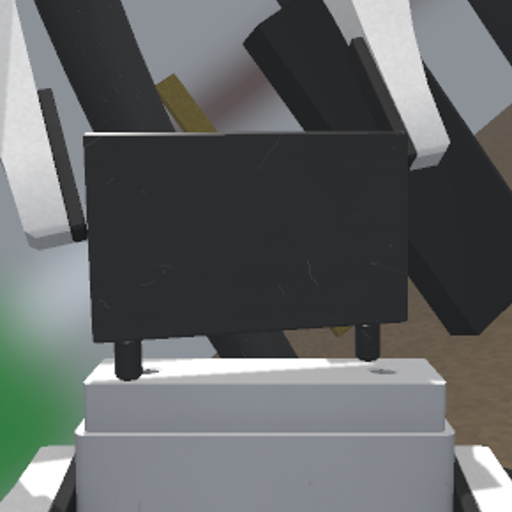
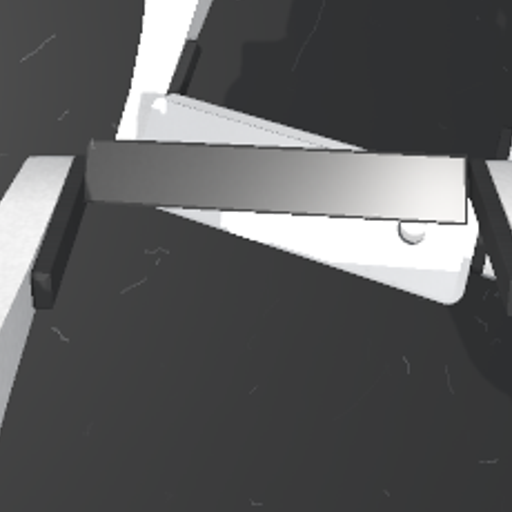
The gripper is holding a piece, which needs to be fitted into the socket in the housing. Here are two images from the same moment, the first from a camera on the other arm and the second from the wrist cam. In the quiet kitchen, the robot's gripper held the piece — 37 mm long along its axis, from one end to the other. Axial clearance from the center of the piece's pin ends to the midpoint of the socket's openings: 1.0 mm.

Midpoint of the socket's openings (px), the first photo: [264, 370]
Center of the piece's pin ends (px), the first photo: [253, 368]
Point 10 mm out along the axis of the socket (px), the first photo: [264, 309]
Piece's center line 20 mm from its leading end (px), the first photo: [250, 242]
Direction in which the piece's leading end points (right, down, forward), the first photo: [0.02, 0.99, 0.11]
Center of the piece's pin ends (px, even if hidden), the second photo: [309, 177]
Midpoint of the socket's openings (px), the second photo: [294, 193]
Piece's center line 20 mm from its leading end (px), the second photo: [289, 178]
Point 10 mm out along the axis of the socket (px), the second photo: [283, 194]
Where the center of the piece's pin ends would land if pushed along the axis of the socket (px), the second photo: [310, 177]
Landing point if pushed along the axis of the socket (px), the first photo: [253, 375]
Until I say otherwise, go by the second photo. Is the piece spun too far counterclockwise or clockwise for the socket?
Counterclockwise
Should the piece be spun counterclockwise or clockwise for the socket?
Clockwise
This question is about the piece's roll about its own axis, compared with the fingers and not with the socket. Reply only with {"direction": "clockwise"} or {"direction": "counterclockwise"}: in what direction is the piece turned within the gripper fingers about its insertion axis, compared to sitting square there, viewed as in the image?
{"direction": "clockwise"}
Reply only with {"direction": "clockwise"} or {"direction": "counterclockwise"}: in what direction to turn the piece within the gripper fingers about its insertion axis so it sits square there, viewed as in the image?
{"direction": "counterclockwise"}
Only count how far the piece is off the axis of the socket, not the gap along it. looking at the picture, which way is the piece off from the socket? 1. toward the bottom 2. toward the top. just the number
2
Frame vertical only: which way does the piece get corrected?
Toward the bottom
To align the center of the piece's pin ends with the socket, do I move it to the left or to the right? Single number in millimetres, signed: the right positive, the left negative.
-2.7
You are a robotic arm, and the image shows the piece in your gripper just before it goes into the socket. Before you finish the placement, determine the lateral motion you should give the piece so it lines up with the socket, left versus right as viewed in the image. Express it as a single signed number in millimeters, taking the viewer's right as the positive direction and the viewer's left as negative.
-2.7 mm
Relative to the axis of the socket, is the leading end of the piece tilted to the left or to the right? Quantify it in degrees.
Left, 1 deg
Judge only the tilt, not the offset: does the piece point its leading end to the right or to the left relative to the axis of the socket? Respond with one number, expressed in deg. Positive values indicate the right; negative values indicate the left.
-1
